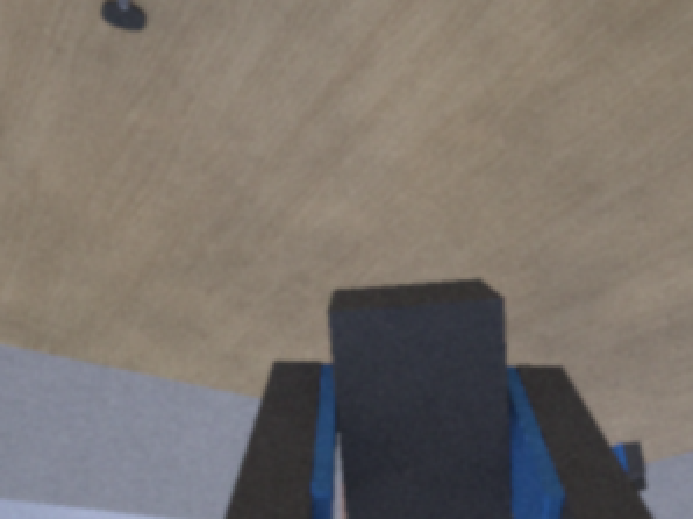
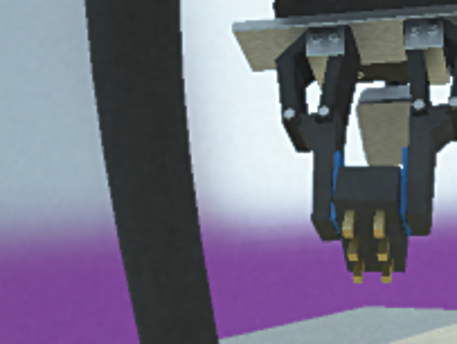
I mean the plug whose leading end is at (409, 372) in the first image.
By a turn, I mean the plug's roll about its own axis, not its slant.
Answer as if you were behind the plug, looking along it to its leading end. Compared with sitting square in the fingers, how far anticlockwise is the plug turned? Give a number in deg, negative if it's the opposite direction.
6
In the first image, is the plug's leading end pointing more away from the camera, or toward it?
Away
